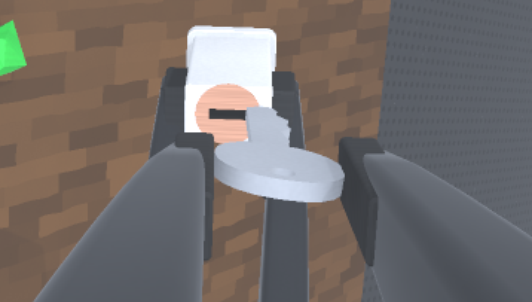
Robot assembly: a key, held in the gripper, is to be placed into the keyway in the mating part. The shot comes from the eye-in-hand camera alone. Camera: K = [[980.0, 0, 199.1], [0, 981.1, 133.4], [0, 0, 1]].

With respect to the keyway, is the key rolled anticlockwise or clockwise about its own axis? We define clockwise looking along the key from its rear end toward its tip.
clockwise
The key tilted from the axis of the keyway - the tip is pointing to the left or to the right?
left
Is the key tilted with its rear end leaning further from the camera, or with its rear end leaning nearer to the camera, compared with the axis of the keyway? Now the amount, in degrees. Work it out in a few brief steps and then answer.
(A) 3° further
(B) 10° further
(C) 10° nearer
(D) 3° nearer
If it were straight, the key would be seen about 23° from end-on
It's seen about 13° from end-on
Its rear end leans 23 - 13 = 10° nearer to the camera, so its tip points further from the camera
Answer: C
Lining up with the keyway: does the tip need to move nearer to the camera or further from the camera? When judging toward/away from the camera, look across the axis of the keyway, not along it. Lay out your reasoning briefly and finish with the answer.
Tip at x=265, y=111, keyway at x=227, y=114
Gap along the axis ≈ 12.2 mm
Pushed straight in, it lands at x=264, y=88
Its miss has a component of 26.3 px nearer to the camera
Scale that way ≈ 4.53 px/mm
Offset = 26.3 / 4.53 = 5.8 mm
Answer: further
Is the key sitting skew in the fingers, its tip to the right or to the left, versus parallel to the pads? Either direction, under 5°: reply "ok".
ok
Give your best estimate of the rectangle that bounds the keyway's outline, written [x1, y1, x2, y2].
[208, 108, 247, 120]
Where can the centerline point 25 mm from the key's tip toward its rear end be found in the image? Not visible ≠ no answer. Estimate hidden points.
x=272, y=144
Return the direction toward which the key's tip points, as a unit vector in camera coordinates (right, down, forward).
[0.02, -0.24, 0.97]
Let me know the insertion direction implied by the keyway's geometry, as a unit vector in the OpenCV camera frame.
[0.05, -0.41, 0.91]
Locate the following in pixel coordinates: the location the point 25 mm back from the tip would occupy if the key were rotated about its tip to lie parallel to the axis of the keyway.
x=266, y=169
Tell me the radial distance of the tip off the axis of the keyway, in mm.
9.4
